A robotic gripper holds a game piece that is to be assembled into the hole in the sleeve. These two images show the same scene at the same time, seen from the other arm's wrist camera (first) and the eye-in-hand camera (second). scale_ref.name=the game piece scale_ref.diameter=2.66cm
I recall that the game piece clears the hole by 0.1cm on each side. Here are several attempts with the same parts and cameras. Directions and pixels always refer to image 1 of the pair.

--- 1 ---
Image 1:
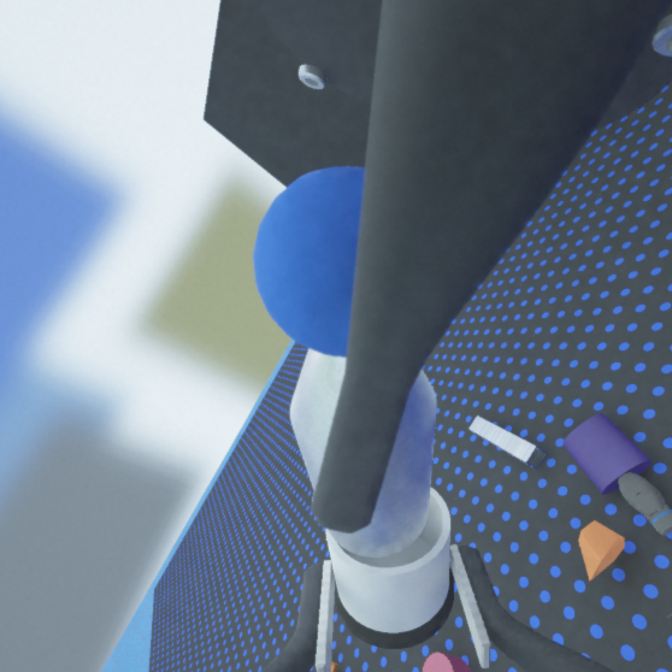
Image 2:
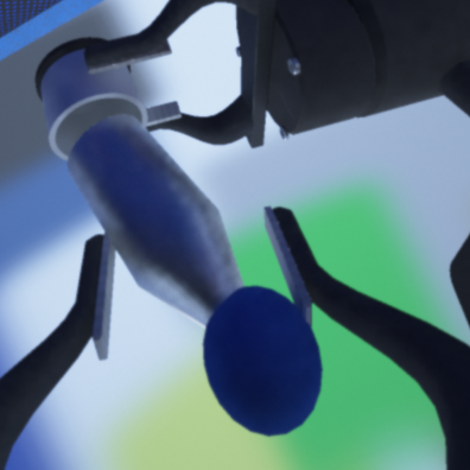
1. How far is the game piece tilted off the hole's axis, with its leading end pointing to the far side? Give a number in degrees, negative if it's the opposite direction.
16

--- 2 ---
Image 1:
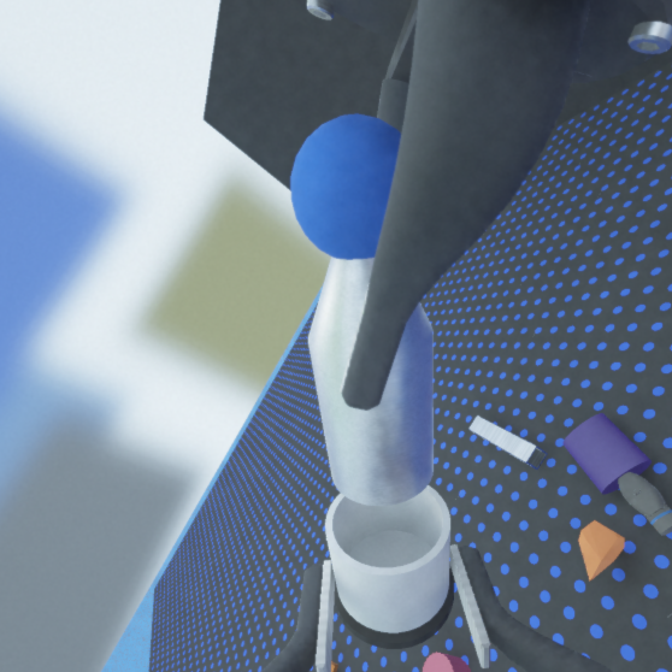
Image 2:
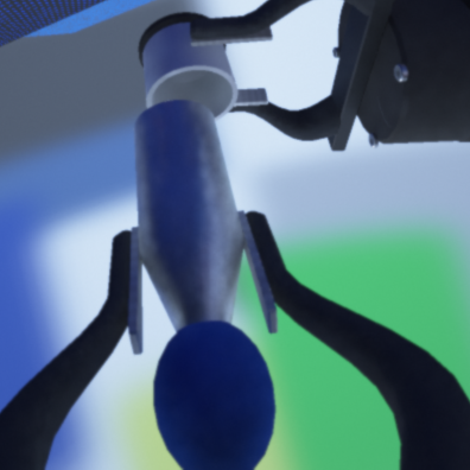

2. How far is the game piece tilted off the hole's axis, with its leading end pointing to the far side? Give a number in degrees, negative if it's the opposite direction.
0

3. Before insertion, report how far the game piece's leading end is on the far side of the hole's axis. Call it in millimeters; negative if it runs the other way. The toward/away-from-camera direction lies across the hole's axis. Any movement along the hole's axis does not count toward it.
7.5
